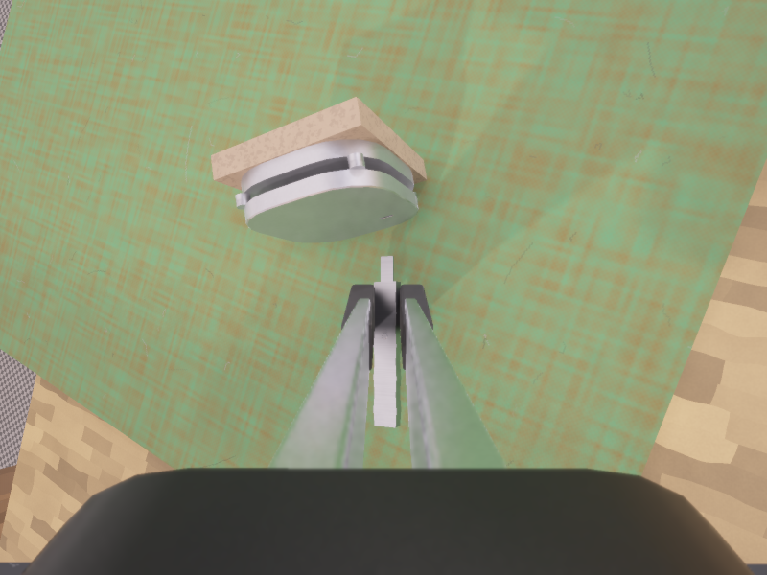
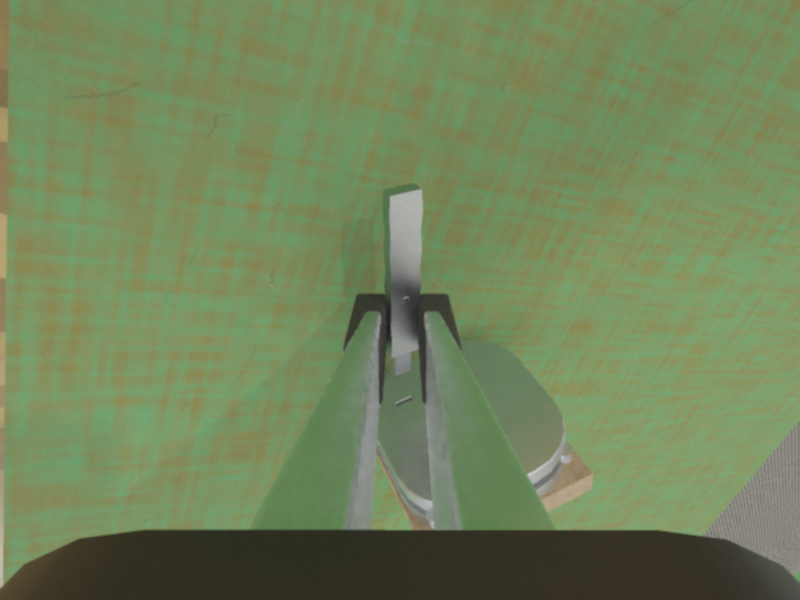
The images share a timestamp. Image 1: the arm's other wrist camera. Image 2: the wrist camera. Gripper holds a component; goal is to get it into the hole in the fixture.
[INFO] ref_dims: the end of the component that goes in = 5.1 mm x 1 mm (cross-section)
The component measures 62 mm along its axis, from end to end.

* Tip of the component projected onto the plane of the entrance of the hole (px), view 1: (380, 216)
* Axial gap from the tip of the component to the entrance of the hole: 15.4 mm
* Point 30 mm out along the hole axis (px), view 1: (399, 294)
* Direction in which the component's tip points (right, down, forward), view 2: [0.00, 0.79, 0.61]
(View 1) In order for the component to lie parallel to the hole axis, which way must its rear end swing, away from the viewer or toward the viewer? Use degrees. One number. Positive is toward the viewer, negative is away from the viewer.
3.4
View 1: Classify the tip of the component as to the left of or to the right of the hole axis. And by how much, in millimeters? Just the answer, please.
2.0 mm left
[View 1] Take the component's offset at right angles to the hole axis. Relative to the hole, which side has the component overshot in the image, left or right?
Left
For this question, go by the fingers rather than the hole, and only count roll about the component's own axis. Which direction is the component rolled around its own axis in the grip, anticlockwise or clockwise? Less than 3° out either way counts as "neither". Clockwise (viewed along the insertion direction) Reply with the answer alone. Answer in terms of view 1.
Anticlockwise
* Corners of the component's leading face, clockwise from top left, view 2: (394, 373), (409, 368), (410, 370), (395, 375)
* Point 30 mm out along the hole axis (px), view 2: (387, 336)
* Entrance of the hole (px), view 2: (404, 401)
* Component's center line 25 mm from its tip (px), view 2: (402, 308)
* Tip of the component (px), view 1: (387, 256)
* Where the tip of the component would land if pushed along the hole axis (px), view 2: (410, 403)
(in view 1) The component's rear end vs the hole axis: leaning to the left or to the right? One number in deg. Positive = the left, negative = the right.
9.5
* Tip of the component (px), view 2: (402, 372)
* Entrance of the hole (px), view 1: (385, 217)
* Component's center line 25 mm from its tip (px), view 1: (387, 323)
